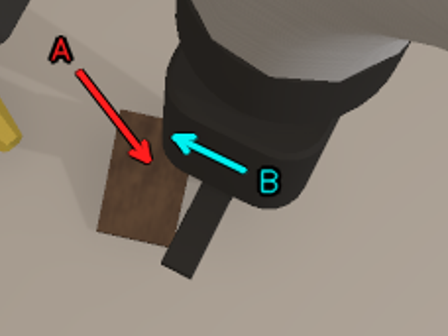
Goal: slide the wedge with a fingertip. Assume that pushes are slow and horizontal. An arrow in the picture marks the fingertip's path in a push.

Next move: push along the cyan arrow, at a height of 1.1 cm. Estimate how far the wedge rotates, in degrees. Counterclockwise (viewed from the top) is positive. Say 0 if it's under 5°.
29
